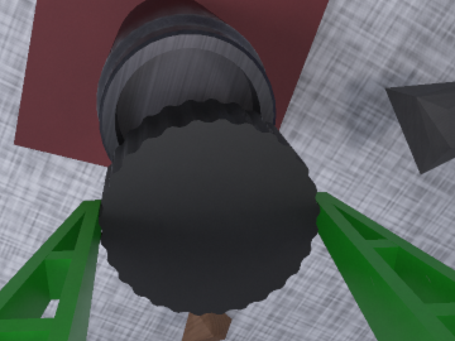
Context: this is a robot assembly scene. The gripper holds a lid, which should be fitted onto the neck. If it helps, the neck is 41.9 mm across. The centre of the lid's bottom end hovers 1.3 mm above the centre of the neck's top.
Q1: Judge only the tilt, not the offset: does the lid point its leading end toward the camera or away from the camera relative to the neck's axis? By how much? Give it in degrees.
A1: 0 deg

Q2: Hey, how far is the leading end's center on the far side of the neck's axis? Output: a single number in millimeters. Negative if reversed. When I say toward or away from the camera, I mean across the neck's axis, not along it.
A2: 18.2

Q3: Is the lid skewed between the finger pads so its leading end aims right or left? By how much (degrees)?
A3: 0 deg

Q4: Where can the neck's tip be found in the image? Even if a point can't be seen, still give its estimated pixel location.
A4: x=187, y=123

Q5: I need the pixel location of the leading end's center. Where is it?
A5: x=201, y=194

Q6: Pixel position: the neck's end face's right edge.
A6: x=272, y=101

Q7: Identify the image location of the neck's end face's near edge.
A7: x=166, y=37

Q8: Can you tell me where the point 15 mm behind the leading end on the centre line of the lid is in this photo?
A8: x=208, y=223

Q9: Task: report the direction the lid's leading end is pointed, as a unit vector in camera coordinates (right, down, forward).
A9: [-0.02, -0.42, 0.91]

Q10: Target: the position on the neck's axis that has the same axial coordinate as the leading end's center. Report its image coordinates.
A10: x=188, y=124

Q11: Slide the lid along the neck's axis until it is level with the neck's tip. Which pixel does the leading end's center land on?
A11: x=201, y=192
